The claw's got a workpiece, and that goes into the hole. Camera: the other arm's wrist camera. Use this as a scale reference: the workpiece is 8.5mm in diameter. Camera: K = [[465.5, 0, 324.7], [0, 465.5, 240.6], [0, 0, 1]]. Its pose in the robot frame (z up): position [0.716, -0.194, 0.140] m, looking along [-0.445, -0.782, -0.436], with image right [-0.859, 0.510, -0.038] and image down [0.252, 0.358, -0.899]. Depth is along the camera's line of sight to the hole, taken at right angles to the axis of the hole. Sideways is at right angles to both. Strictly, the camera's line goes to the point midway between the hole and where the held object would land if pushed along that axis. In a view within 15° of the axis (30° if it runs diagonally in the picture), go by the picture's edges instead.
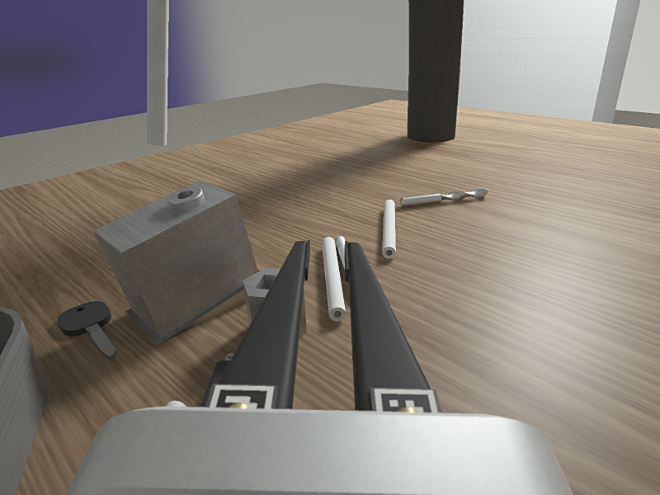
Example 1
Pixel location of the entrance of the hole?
[184, 194]
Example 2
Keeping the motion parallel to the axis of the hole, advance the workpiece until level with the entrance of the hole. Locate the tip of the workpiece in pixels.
[177, 199]
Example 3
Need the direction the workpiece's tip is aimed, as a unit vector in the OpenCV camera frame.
[-0.15, 0.91, 0.38]
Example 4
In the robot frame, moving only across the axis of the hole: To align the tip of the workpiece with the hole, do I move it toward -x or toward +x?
-x
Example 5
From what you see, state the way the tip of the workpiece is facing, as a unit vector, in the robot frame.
[0.18, -0.05, -0.98]
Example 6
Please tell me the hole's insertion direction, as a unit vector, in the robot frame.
[-0.16, -0.04, -0.99]
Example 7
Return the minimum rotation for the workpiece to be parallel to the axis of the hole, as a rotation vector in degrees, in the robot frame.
[1, 20, -1]
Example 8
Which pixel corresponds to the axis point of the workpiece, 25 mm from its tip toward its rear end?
[157, 86]
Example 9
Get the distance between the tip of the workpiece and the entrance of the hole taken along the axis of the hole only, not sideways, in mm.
29.0
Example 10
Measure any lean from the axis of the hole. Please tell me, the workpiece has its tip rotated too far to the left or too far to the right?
Too far to the left.
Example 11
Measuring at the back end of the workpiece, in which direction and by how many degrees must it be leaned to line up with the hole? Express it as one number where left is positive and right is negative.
+20°
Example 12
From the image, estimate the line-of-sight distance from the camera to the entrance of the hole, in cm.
24.3 cm
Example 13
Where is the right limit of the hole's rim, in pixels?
[193, 192]
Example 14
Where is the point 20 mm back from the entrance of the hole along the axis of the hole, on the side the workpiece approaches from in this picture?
[171, 157]
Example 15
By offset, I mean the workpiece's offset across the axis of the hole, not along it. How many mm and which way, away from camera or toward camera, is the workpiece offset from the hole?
2.9 mm toward the camera.
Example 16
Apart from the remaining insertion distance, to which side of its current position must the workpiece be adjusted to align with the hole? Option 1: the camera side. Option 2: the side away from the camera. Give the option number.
2
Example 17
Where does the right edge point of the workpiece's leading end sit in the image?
[166, 144]
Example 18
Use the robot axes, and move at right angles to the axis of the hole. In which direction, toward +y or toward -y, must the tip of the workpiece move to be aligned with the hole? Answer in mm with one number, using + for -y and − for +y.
2.3
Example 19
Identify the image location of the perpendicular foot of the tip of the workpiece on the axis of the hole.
[165, 139]
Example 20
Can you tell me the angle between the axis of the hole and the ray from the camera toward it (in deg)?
68
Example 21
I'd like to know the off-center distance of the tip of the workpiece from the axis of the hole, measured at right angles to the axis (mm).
5.0
